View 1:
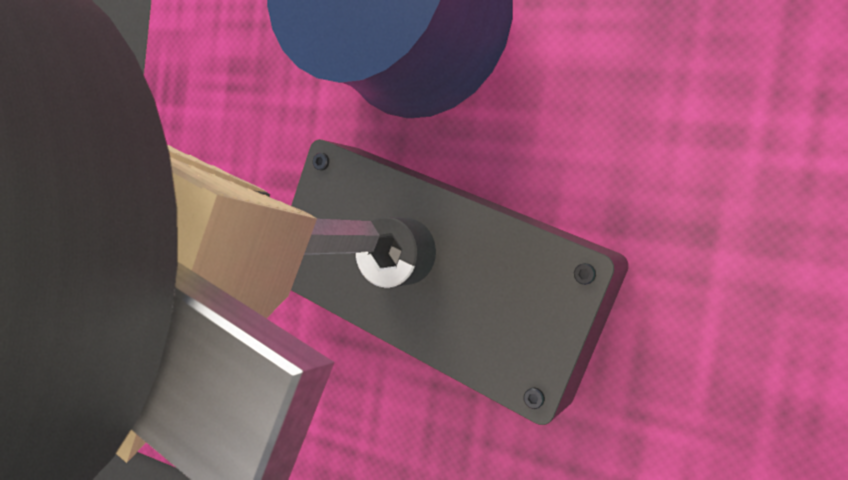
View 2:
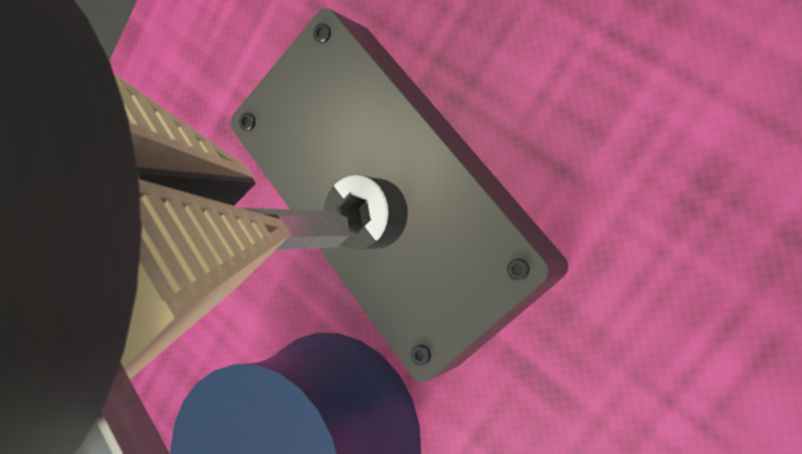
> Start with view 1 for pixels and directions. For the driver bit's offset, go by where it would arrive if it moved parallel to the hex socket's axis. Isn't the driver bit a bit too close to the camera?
No
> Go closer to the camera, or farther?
Closer.
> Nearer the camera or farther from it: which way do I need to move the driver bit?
Nearer the camera.
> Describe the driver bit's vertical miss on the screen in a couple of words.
Too far up
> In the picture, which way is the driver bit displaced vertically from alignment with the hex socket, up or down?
Up
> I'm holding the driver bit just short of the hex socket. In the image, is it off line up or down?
up
